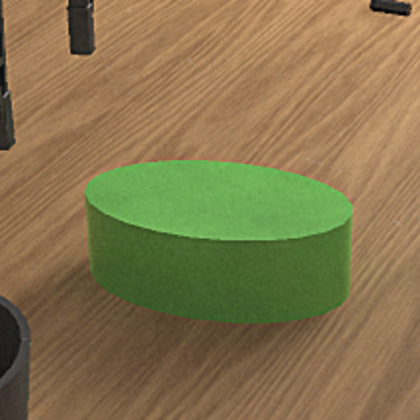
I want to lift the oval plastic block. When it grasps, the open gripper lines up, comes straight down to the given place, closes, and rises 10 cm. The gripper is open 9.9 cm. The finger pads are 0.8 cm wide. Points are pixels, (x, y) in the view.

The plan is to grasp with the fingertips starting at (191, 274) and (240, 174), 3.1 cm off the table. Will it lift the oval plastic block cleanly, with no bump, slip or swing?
Yes.
